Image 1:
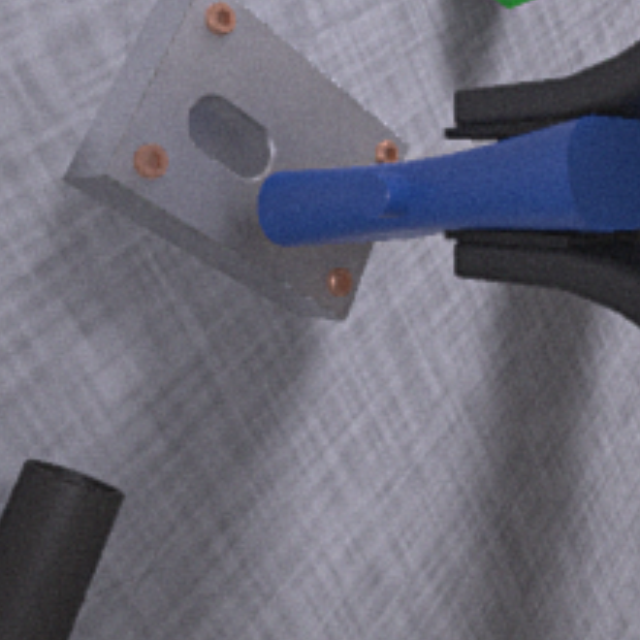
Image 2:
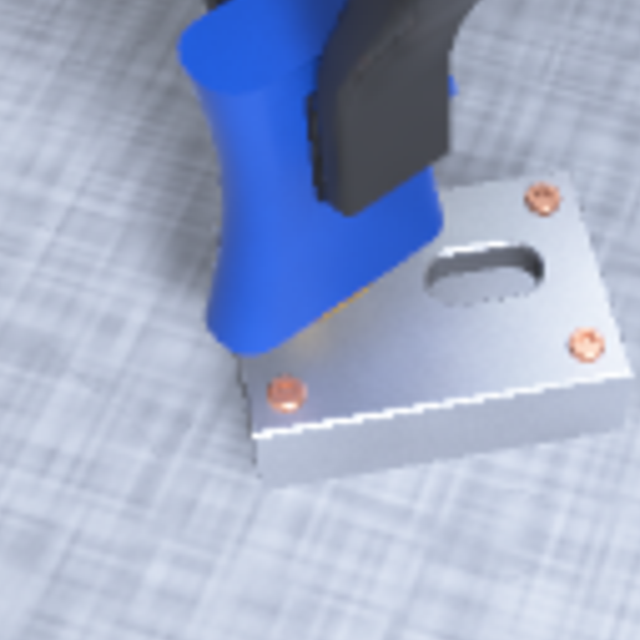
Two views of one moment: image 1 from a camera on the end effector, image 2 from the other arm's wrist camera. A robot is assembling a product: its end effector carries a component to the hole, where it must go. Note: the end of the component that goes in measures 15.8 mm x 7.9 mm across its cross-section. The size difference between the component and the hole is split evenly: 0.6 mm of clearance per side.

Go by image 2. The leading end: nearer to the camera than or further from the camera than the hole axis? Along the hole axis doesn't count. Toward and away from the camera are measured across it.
nearer

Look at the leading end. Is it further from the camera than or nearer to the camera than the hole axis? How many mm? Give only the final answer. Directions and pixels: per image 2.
nearer, 3.6 mm

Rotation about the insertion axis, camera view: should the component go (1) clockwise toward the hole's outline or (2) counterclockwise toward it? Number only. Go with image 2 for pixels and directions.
1

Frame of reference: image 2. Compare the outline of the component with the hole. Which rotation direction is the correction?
Clockwise

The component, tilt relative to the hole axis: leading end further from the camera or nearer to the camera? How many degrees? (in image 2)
further, 2 degrees

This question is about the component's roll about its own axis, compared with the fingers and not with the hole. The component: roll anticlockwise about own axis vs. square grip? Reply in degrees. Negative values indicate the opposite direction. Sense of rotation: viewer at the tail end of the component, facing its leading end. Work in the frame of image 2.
0

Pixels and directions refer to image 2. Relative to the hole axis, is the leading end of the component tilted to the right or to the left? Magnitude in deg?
left, 2 degrees

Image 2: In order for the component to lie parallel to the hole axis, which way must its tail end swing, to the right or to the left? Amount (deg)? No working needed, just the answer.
left, 2 degrees

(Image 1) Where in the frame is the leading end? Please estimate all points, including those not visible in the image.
[327, 209]

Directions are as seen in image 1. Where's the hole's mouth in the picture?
[232, 138]

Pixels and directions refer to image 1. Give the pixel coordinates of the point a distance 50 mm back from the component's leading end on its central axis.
[582, 182]

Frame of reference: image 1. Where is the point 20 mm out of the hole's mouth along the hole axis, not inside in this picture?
[311, 126]

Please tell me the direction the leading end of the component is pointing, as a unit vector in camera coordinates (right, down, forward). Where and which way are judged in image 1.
[-0.62, 0.09, 0.78]

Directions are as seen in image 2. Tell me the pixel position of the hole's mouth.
[483, 272]

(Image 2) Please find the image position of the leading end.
[326, 288]

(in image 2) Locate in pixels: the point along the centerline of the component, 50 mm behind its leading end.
[327, 54]

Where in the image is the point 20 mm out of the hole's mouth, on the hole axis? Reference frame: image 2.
[488, 184]

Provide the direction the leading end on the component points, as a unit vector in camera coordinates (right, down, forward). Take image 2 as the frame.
[-0.09, 0.49, 0.87]

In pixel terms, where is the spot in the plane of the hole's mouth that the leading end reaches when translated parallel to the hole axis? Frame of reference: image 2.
[326, 291]

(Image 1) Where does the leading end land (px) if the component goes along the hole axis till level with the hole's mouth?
[324, 209]

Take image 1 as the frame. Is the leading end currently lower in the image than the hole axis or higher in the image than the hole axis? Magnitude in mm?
lower, 13.4 mm

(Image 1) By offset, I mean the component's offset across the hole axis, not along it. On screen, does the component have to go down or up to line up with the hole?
Up

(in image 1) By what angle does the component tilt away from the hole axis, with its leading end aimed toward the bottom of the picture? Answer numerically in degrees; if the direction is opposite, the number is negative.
3
